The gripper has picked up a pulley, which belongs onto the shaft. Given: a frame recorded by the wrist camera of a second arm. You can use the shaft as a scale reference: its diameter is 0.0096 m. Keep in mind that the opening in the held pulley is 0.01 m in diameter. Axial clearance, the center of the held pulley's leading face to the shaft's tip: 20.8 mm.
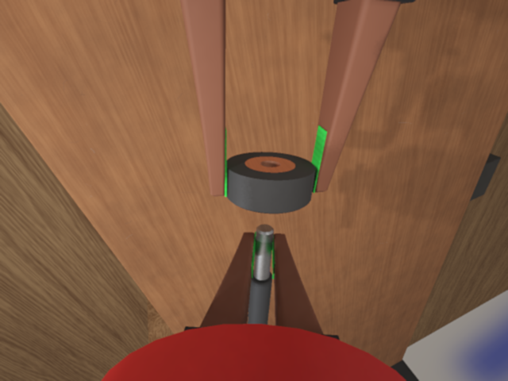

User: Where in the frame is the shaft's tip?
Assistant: x=265, y=228
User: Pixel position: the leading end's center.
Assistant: x=268, y=193
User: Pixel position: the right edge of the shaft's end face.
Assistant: x=272, y=228
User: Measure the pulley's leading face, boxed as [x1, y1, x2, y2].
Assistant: [225, 178, 311, 214]
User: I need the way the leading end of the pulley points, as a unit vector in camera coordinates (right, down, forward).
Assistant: [-0.04, 0.92, 0.40]
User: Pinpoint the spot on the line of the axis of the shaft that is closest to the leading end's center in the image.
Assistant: x=267, y=193
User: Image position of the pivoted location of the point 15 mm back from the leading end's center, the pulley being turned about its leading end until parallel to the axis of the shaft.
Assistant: x=270, y=166
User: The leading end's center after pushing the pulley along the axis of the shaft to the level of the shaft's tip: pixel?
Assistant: x=265, y=227
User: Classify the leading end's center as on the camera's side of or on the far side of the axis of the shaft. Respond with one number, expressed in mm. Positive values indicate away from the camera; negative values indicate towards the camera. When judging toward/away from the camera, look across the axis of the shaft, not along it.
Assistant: 0
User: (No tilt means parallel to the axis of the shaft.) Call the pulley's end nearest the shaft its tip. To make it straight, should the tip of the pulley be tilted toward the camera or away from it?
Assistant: The tip should be tilted 3.4° away from the camera.
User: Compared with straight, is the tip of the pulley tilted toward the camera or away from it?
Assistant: The tip is tilted 3.4° toward the camera.
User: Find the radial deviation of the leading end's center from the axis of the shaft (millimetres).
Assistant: 0 mm
